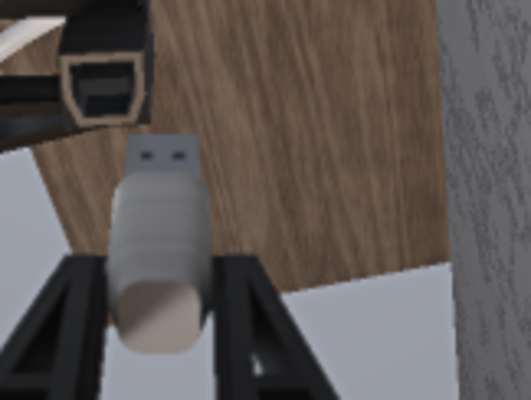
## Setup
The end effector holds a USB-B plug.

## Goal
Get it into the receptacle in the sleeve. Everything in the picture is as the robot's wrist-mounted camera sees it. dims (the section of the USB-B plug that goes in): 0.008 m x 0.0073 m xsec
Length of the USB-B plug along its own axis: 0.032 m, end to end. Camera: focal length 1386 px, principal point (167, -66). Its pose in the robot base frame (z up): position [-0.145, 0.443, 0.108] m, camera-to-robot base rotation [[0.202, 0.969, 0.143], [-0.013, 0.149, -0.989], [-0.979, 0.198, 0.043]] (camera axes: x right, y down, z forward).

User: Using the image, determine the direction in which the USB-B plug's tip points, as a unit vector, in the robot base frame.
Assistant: [-0.14, -0.99, -0.03]

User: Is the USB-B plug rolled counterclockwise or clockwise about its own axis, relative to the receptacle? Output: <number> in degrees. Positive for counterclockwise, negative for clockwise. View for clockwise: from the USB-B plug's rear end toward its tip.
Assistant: -3

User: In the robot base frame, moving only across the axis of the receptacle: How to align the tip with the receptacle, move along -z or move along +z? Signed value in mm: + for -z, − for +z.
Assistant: -7.4

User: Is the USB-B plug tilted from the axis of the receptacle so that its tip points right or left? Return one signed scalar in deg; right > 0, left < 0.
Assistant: 0

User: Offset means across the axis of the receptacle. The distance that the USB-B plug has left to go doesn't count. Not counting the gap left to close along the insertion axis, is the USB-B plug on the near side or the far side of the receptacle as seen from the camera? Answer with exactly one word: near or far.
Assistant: far

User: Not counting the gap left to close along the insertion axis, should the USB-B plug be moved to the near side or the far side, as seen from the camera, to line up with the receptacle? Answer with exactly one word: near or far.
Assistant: near

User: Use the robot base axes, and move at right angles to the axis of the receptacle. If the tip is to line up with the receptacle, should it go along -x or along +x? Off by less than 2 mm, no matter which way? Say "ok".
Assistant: -x
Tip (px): (163, 163)
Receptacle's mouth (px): (103, 89)
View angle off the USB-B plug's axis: 26°
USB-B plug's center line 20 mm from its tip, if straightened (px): (160, 251)
